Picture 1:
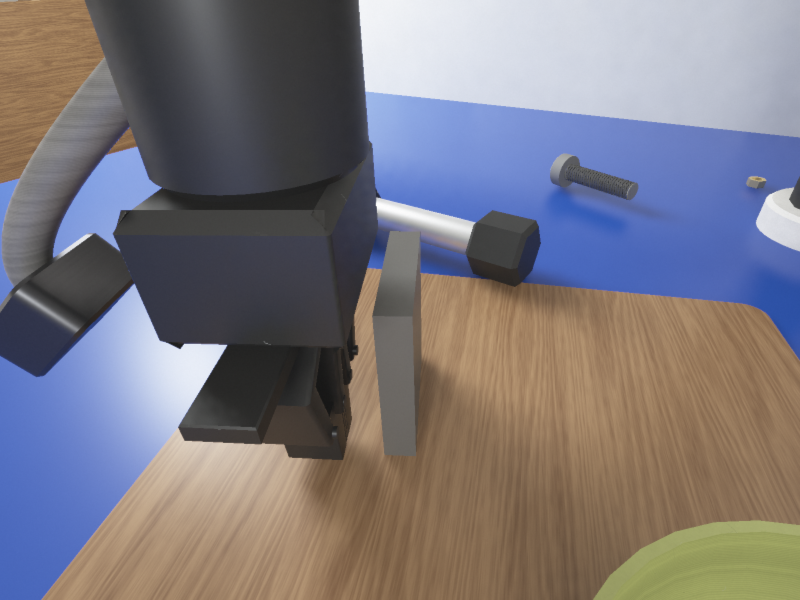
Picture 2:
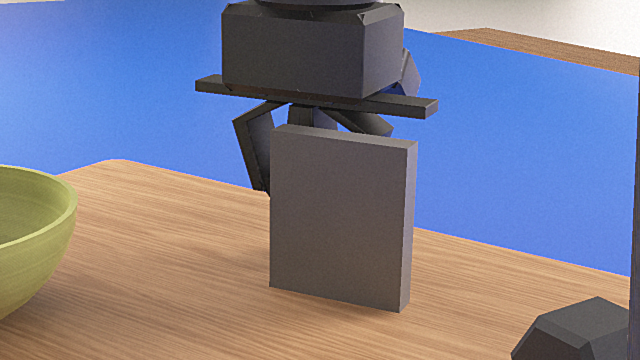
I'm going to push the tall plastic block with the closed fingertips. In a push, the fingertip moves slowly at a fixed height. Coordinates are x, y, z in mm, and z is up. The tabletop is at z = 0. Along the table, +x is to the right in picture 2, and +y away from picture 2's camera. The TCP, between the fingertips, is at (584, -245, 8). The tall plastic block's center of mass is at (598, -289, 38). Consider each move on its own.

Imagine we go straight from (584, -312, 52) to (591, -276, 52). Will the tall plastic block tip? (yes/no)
yes

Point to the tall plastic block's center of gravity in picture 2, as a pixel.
(340, 216)

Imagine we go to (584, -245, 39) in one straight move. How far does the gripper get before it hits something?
All the way

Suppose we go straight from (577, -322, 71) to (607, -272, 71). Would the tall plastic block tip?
Yes

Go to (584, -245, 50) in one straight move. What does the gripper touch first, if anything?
Nothing
